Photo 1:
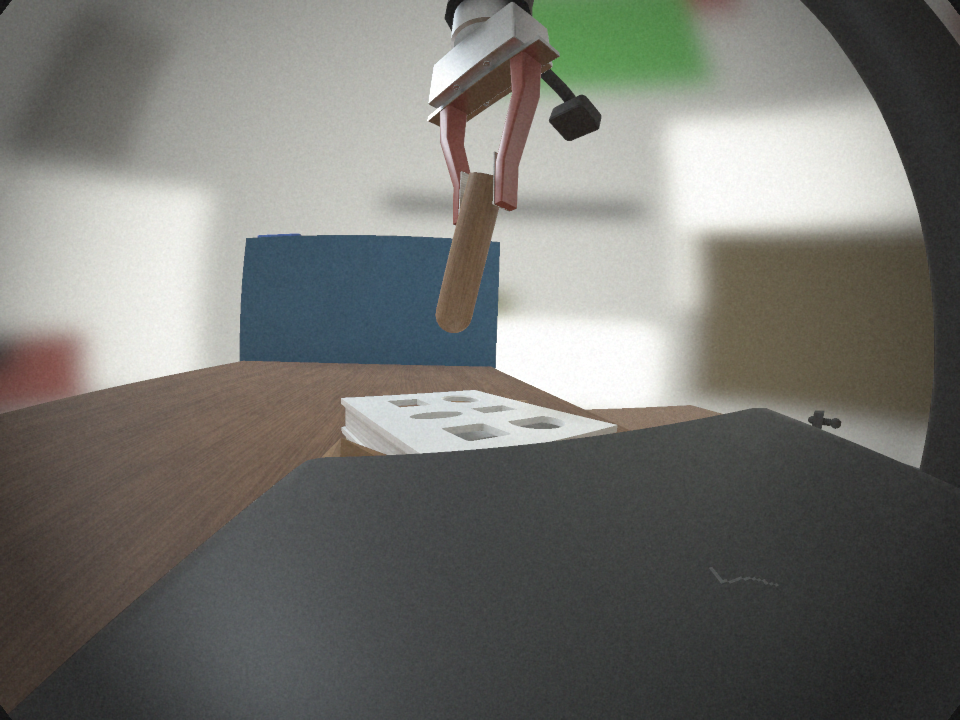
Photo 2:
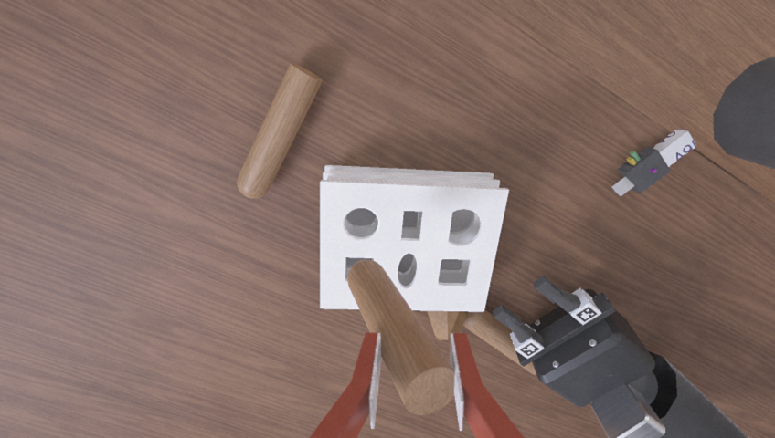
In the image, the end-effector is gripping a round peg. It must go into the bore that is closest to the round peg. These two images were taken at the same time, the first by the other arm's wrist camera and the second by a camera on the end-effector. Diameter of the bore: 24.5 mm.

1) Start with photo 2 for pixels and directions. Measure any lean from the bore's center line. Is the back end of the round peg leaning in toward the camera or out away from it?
toward
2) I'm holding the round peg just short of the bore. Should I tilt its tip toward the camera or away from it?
Toward the camera.
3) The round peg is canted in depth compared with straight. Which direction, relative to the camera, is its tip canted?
Away from the camera
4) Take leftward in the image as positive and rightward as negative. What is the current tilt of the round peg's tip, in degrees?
16°
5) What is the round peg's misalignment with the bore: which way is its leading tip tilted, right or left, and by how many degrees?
Left, 16 degrees
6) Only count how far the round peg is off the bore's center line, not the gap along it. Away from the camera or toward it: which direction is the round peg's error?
Away from the camera.
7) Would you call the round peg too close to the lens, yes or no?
No
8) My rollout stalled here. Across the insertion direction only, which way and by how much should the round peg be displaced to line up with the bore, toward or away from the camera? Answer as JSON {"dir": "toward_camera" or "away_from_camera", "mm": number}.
{"dir": "toward_camera", "mm": 11}
